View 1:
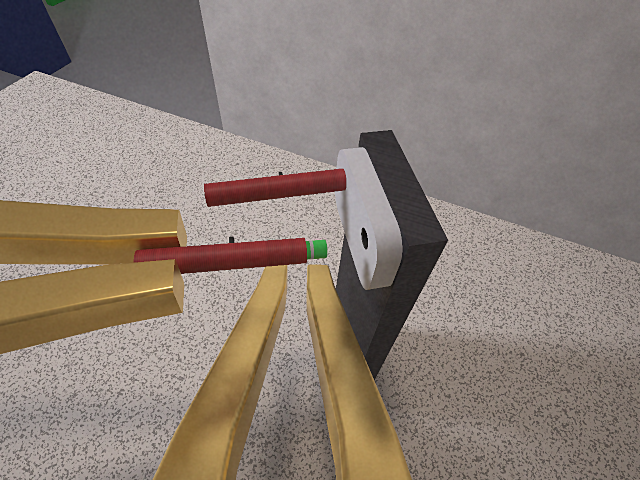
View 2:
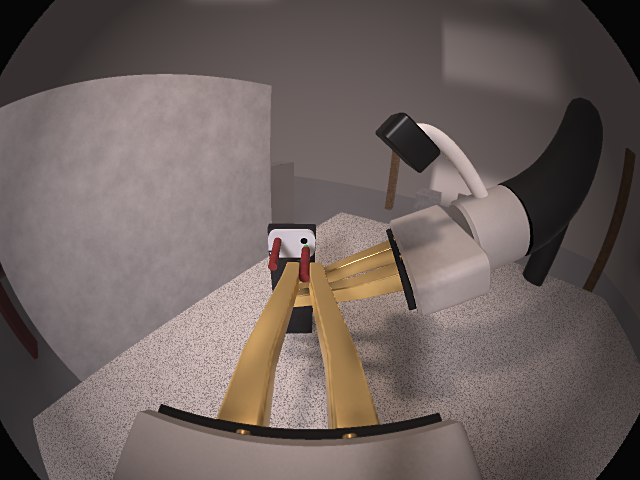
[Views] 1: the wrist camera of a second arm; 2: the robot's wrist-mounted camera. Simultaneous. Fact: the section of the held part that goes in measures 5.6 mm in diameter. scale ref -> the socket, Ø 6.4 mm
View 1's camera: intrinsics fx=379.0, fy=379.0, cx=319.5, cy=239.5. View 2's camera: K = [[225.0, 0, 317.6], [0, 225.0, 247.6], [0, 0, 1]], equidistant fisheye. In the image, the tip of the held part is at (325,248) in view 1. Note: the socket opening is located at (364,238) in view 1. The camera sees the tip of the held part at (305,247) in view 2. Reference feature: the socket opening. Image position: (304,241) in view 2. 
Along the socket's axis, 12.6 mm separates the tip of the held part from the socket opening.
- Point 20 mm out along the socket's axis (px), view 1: (300,247)
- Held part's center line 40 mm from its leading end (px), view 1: (186,259)
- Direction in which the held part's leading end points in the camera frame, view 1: [0.98, -0.07, 0.17]
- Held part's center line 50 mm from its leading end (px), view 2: (304,276)
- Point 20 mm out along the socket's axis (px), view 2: (304,250)
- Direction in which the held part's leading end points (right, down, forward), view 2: [-0.02, -0.43, 0.90]
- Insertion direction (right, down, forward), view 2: [-0.07, -0.48, 0.88]
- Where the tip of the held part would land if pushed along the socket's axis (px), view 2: (305,241)
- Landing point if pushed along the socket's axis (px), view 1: (365,242)
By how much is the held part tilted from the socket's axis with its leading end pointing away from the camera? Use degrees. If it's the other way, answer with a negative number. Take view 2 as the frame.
3
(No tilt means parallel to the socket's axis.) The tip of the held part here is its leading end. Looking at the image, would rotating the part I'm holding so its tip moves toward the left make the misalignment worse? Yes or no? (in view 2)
No
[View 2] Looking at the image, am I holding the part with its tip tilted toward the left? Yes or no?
No
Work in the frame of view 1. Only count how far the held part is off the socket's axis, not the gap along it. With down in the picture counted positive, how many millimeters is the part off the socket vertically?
1.4 mm
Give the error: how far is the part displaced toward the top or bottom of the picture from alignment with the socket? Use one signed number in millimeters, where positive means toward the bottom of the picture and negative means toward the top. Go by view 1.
+1.4 mm
